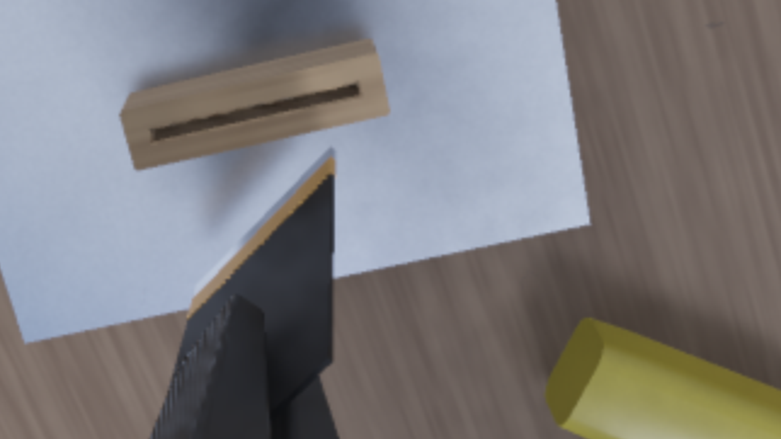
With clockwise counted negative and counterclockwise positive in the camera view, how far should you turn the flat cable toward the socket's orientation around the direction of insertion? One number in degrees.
-35°
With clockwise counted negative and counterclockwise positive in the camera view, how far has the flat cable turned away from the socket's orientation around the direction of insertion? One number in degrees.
+35°
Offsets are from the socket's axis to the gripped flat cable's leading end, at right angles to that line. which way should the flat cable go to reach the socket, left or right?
left
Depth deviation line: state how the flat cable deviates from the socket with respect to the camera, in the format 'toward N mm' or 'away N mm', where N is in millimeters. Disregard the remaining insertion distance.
away 13.0 mm
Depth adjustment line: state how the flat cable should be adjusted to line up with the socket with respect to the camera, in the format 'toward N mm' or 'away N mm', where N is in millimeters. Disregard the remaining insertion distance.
toward 13.0 mm
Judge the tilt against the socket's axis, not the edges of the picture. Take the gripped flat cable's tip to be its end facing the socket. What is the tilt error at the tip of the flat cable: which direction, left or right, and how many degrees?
Right, 3°
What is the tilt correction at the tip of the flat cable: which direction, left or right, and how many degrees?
Left, 3°
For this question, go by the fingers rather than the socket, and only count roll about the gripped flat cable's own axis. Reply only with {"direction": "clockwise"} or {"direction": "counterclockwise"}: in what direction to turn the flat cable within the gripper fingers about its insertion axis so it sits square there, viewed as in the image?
{"direction": "counterclockwise"}
